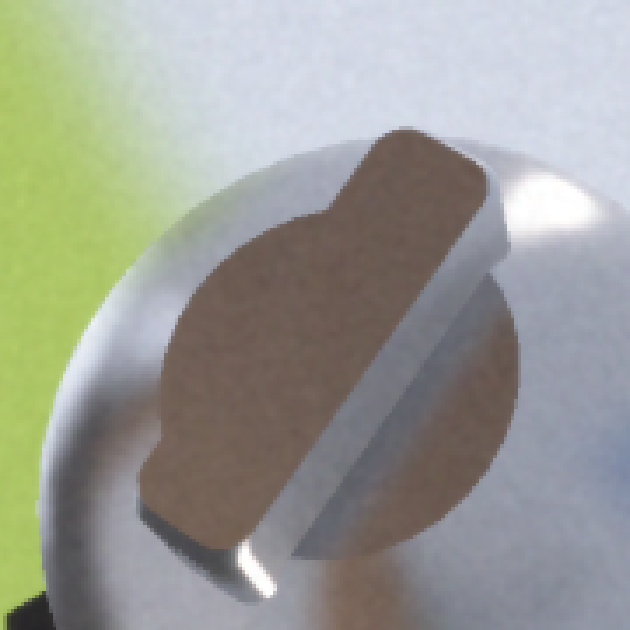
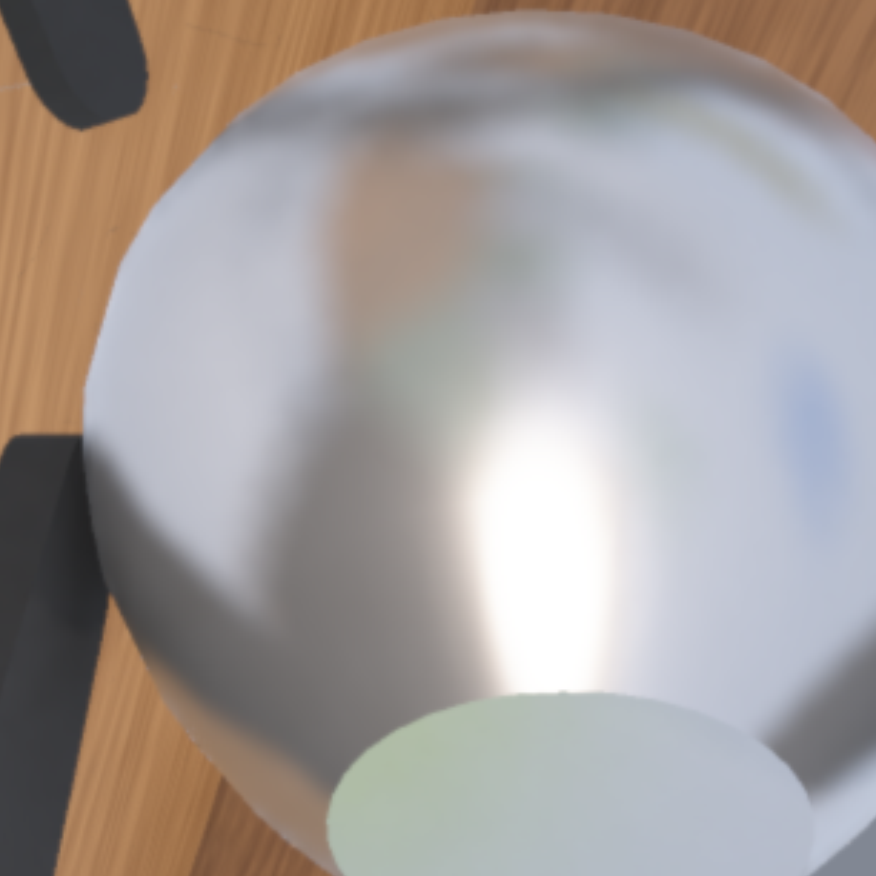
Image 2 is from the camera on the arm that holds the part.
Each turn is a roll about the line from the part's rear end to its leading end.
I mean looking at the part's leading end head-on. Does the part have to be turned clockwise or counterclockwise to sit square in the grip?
Clockwise
